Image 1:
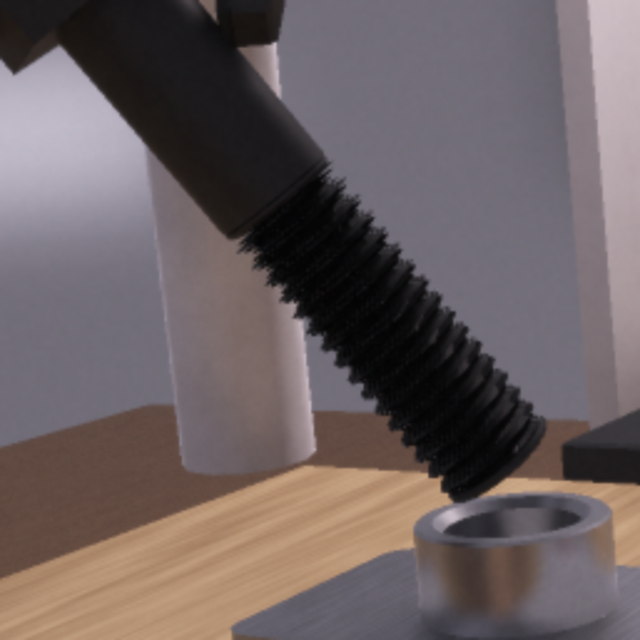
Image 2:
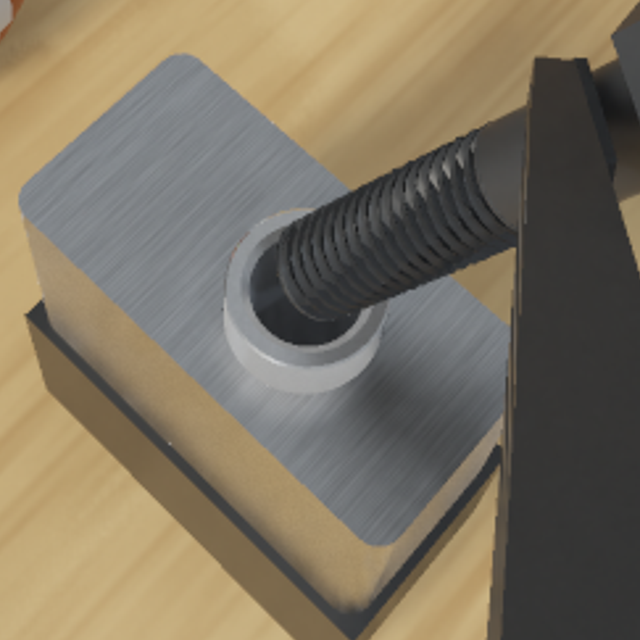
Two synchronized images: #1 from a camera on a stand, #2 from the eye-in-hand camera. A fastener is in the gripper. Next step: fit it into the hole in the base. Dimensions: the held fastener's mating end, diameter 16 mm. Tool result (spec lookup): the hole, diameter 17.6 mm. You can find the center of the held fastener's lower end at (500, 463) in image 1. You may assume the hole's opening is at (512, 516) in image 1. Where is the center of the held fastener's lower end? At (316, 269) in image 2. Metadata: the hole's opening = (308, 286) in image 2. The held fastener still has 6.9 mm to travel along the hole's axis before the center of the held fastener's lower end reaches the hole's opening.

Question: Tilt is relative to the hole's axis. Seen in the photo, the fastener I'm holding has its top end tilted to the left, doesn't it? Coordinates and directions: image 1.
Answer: Yes

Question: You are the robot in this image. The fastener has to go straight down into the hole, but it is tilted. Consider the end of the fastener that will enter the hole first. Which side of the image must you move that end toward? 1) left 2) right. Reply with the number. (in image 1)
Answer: 1

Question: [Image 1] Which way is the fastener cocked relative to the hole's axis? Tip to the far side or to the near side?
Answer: Far side

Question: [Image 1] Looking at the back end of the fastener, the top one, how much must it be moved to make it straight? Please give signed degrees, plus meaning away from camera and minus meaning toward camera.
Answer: +5.2°

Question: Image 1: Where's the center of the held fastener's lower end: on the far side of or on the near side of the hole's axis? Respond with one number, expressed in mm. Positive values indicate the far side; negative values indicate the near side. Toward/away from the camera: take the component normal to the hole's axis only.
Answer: -0.1

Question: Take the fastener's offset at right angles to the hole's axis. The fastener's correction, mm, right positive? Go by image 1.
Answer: 0.9 mm

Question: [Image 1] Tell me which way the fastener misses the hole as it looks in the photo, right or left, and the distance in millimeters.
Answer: Left, 0.9 millimeters
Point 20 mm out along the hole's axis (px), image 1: (498, 359)
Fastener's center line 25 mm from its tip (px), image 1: (372, 311)
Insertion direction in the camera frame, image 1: [0.08, 0.98, 0.17]
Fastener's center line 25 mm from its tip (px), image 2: (428, 218)
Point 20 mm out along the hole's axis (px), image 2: (315, 234)
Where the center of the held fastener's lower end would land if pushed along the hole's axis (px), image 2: (313, 286)
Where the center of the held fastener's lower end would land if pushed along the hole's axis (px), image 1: (505, 516)
